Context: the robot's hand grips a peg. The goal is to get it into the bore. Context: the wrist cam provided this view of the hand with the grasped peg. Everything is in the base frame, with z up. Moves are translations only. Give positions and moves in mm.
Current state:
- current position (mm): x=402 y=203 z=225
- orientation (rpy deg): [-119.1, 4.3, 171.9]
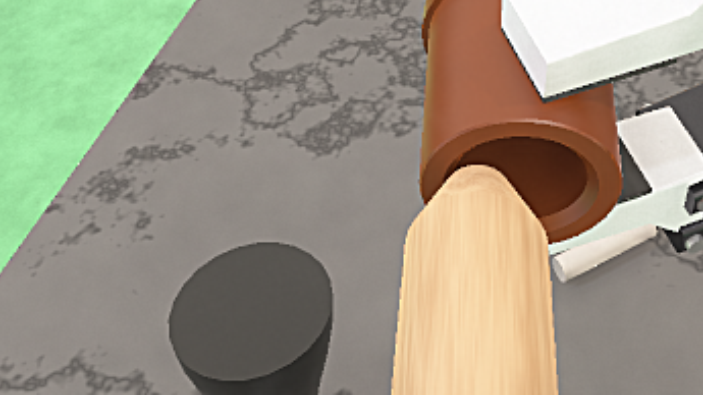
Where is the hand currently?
x=402 y=203 z=225
